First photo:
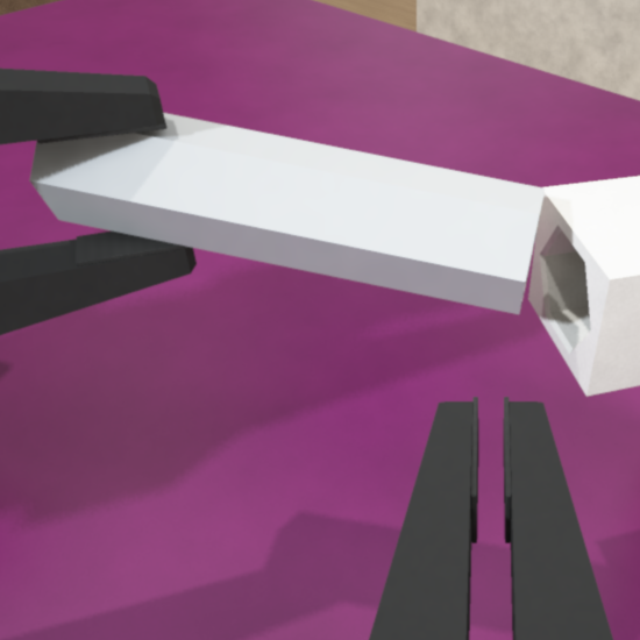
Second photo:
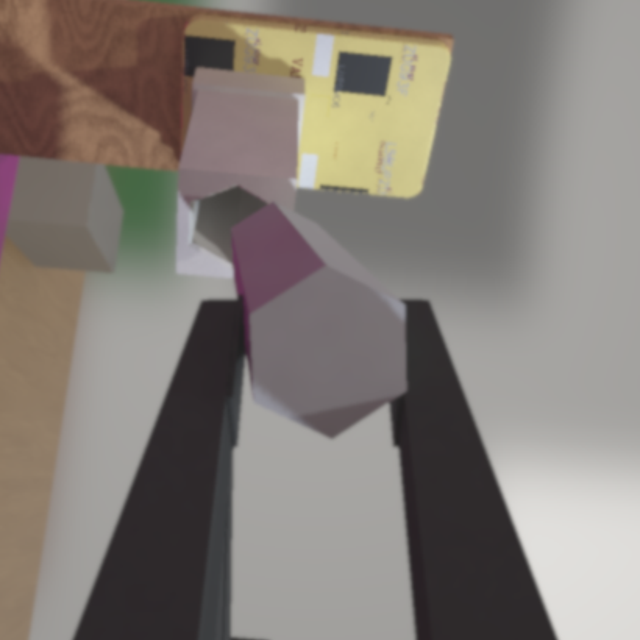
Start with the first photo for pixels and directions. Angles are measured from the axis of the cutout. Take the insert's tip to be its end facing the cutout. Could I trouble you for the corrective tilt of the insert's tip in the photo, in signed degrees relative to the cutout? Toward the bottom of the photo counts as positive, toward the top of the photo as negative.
-20°

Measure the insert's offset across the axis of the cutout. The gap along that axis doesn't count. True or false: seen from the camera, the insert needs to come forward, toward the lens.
False

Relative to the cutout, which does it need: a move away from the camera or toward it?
away

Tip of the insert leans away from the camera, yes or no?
No

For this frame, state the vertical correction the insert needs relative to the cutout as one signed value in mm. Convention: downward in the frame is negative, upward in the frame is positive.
-9.8 mm

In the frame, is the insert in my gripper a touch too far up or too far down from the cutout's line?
up
